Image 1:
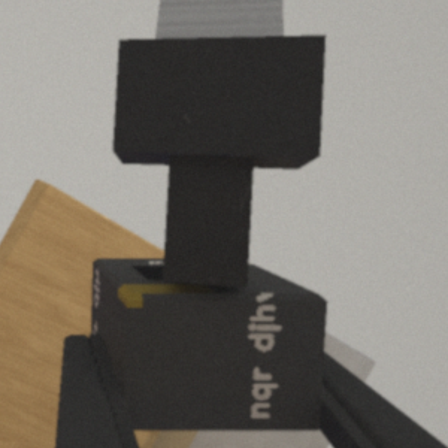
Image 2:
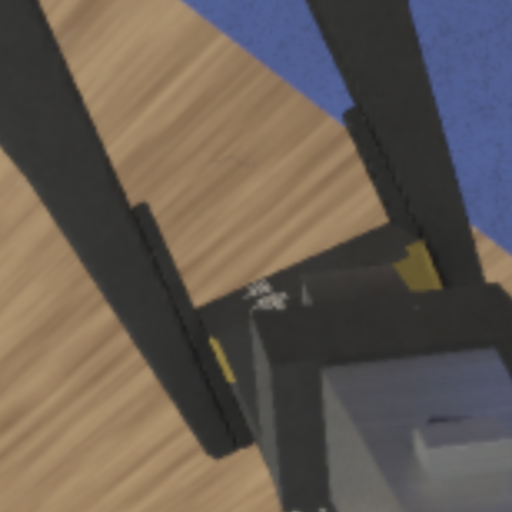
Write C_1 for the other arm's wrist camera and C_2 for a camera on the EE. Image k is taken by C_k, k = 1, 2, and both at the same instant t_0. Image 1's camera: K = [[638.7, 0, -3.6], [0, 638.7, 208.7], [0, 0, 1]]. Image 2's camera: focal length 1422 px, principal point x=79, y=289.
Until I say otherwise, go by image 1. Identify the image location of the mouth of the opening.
x=173, y=272
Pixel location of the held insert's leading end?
x=202, y=282
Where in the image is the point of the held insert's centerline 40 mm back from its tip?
x=216, y=17
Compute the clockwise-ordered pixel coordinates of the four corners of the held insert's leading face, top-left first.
x=166, y=277, x=238, y=282, x=245, y=287, x=164, y=281
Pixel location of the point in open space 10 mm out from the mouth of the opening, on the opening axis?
x=176, y=213
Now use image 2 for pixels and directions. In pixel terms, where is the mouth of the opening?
x=387, y=392
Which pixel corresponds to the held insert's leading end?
x=347, y=312
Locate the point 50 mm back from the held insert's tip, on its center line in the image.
x=450, y=495
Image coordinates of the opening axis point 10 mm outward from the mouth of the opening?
x=406, y=412
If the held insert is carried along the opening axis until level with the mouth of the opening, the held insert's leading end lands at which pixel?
x=345, y=310
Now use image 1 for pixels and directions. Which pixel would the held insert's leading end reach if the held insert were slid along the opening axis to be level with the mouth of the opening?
x=202, y=288
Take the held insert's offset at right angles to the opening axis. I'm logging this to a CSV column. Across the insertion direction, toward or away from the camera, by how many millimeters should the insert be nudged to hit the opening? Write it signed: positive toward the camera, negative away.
-11.0
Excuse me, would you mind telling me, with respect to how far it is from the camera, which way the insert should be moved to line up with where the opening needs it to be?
Farther from the camera
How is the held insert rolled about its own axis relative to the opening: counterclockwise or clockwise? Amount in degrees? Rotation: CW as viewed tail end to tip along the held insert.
clockwise, 17°
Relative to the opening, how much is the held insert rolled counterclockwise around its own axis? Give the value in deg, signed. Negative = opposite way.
-17
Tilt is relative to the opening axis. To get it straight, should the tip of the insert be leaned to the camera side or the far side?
Lean it 8° to the far side.
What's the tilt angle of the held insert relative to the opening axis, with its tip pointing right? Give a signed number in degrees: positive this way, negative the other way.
-1
